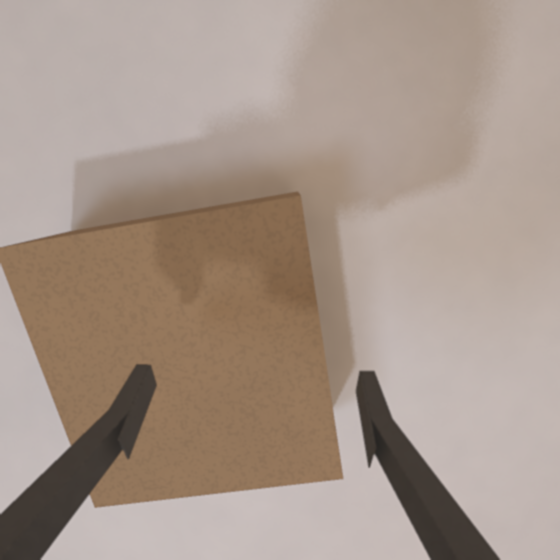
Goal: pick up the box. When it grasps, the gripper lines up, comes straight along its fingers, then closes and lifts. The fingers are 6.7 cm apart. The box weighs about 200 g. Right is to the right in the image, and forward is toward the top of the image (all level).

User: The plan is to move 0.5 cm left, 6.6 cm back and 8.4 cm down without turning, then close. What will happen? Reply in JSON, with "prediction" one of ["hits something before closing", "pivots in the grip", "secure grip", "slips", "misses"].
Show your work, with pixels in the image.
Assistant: Open fingertips: [206, 399] and [317, 402]
Their height above the table: -0.3 cm
Way in: a finger hits the box at [172, 498].
Answer: {"prediction": "hits something before closing"}

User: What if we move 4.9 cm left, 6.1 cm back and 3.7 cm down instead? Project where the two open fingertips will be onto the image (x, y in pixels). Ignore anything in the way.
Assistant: [93, 445] and [232, 450]

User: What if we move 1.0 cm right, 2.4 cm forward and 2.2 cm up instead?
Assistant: [151, 337] and [417, 344]

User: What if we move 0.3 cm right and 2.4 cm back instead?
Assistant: [170, 435] and [362, 442]

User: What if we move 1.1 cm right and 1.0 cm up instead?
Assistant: [177, 392] and [398, 398]

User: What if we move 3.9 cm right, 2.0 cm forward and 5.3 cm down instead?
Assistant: [277, 277] and [426, 280]

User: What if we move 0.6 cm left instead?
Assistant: [136, 374] and [339, 380]
